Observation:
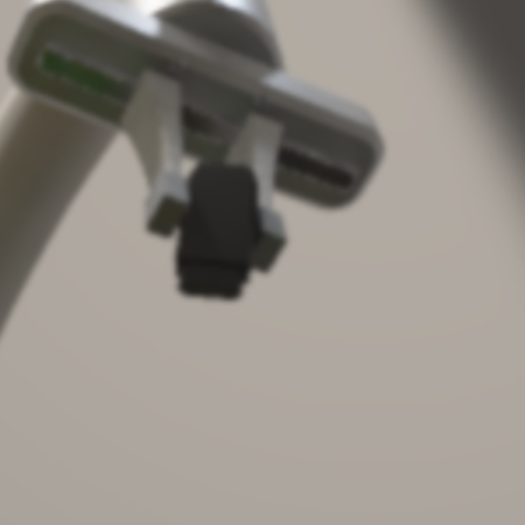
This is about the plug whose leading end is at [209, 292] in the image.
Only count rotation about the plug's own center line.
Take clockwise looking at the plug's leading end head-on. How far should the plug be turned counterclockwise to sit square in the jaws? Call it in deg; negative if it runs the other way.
-26
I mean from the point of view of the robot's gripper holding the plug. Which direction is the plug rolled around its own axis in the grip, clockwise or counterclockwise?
clockwise
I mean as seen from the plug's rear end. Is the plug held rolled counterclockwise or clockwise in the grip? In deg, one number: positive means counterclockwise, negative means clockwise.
-26
